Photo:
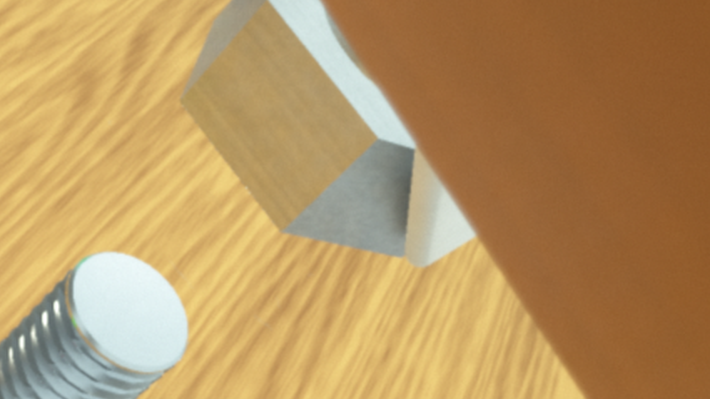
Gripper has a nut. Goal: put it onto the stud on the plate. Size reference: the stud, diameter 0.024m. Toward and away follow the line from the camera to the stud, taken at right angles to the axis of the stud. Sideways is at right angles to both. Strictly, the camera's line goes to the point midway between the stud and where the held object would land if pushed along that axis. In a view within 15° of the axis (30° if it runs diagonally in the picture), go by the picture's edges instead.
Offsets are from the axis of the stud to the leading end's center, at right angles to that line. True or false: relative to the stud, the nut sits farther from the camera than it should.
True
